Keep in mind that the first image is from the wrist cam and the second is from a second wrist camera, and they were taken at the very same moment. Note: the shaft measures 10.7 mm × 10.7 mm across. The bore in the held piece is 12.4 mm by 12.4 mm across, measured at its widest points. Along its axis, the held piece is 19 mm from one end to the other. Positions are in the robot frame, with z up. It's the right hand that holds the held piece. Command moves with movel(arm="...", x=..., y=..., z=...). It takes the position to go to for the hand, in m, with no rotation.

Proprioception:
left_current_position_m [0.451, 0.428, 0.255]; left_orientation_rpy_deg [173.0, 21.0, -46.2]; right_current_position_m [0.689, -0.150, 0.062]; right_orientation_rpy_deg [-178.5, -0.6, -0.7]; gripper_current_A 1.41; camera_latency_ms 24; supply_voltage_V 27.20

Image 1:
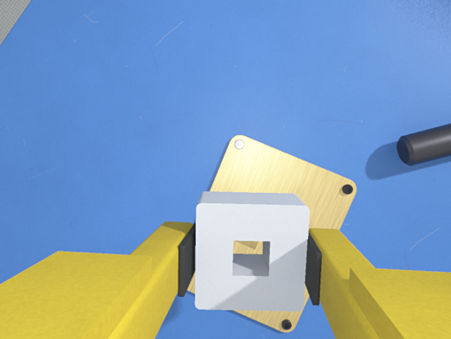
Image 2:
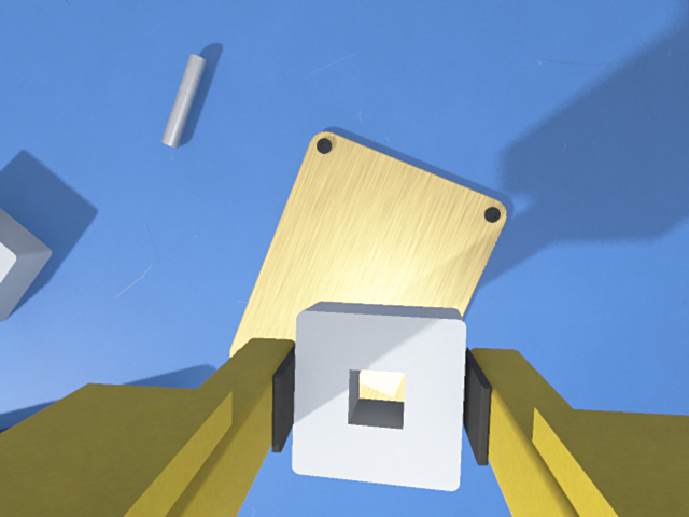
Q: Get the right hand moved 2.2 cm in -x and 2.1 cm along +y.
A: movel(arm="right", x=0.667, y=-0.129, z=0.062)

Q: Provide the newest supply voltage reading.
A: 27.20 V
